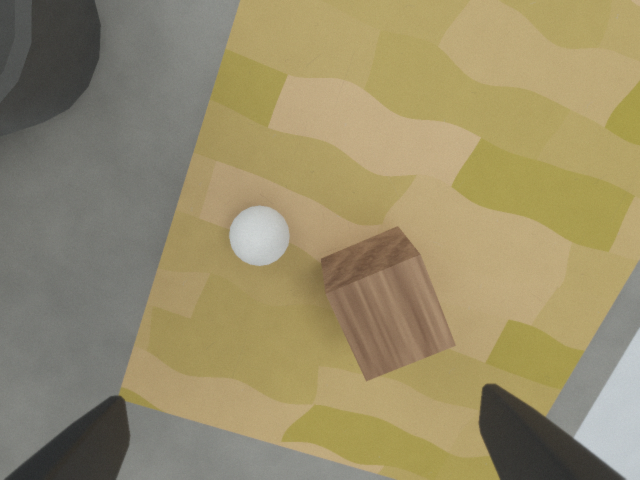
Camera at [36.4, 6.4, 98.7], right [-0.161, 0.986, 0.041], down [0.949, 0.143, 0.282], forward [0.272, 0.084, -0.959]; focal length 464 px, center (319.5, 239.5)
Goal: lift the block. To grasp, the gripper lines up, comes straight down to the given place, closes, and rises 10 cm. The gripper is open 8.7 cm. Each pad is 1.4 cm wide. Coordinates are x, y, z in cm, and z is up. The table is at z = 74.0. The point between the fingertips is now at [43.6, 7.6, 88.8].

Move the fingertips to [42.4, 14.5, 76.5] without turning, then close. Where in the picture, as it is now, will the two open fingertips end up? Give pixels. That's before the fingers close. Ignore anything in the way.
[355, 253] and [525, 249]

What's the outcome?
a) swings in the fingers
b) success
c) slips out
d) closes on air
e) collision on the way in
e
